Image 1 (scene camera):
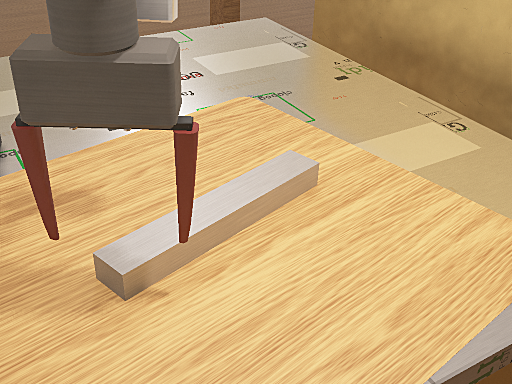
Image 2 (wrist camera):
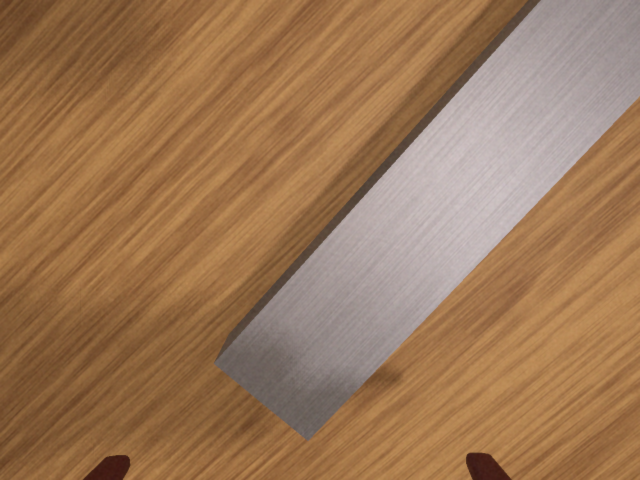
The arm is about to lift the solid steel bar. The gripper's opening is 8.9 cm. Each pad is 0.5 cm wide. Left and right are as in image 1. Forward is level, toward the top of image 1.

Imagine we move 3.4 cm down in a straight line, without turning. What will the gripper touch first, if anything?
Nothing
